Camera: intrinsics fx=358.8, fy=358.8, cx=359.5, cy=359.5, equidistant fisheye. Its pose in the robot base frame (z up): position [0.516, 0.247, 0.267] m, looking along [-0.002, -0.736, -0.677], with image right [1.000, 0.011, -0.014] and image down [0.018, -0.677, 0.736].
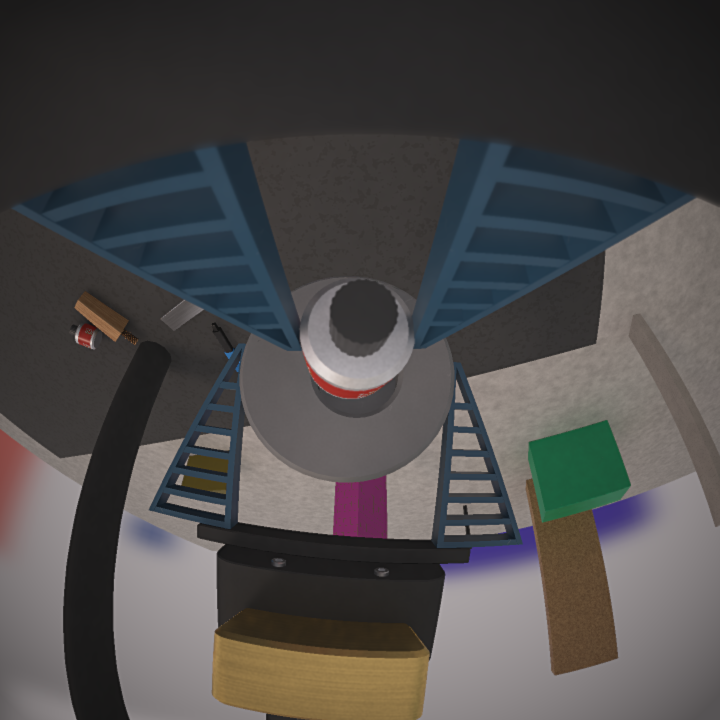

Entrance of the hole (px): (356, 371)
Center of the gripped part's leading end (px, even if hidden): (350, 355)
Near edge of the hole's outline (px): (358, 413)
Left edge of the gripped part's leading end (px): (312, 356)
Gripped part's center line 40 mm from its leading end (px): (363, 312)
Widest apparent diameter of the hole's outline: 84 px
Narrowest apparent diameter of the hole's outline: 80 px
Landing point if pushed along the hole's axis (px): (351, 368)
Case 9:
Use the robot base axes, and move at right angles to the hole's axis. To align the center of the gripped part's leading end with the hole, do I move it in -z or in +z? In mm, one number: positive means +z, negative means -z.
1
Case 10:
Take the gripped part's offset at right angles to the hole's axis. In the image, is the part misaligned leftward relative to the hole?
Yes
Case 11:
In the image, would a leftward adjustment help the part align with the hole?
No
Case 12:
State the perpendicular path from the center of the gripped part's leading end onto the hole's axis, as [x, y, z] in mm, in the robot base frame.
[2.0, -0.5, 1.1]
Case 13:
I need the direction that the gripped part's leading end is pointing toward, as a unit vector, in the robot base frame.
[-0.09, -0.85, -0.51]
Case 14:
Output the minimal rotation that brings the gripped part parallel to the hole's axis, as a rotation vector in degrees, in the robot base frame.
[-7, -2, 5]
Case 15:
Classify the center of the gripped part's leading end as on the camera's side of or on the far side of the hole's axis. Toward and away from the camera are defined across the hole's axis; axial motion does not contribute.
Far side
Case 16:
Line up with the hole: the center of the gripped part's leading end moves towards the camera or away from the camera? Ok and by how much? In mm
Towards, 1 mm
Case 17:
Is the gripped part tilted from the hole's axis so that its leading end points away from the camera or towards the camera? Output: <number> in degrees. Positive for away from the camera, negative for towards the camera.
7
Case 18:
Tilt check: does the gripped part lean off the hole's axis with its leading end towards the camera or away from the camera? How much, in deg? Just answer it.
Away, 7°
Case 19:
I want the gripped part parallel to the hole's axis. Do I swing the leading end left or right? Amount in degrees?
Right, 5°
